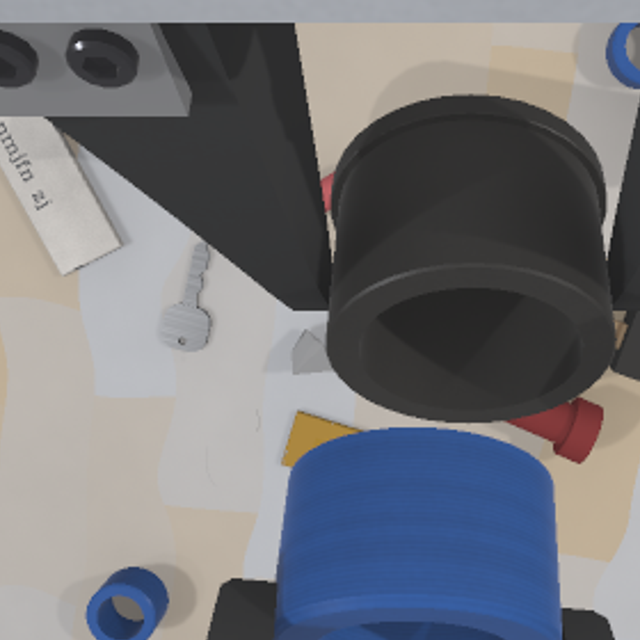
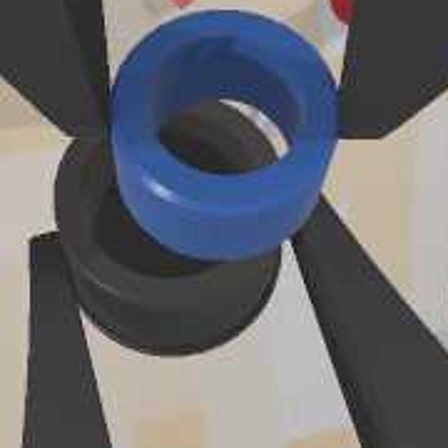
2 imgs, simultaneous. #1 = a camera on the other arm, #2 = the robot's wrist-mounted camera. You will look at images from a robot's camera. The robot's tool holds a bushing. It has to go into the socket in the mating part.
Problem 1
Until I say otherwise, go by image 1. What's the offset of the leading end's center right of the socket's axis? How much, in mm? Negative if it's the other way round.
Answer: -6.8

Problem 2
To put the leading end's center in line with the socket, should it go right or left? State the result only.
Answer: Right

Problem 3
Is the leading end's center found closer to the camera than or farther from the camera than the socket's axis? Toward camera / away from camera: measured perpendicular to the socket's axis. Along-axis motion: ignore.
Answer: Closer

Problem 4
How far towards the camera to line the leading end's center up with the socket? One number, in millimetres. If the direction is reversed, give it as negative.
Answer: -7.8

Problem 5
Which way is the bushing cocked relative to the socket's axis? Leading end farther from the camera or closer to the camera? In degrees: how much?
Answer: 0°

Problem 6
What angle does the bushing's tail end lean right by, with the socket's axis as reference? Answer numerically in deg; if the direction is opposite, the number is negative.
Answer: -1
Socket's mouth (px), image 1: [470, 355]
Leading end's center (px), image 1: [421, 490]
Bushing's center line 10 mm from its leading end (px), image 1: [418, 566]
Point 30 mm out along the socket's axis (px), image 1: [473, 545]
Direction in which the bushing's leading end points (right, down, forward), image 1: [0.02, -0.80, 0.60]
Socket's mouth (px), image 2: [170, 191]
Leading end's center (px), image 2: [220, 161]
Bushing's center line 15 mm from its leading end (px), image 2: [224, 119]
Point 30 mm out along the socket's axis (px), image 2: [166, 118]
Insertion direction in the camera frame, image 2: [-0.02, 0.45, 0.89]
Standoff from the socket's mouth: 25.7 mm
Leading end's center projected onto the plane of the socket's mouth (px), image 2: [216, 219]
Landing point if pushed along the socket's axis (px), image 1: [424, 326]

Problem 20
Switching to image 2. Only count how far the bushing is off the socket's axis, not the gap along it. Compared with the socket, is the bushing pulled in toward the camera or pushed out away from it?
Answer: Pulled in
